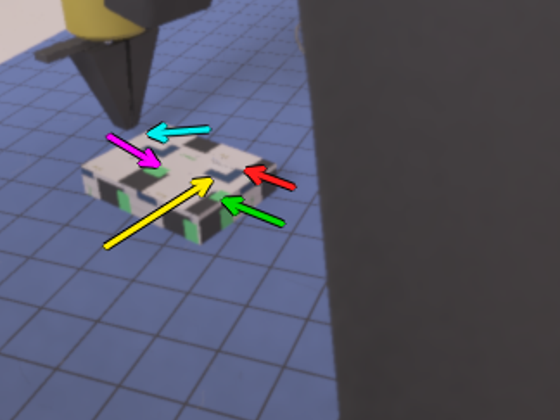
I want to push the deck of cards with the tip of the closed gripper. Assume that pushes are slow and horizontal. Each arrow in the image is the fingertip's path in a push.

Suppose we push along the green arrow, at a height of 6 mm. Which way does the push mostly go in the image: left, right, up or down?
left

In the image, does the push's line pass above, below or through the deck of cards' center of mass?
Through it

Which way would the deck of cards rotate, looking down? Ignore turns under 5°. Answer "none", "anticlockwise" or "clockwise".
none
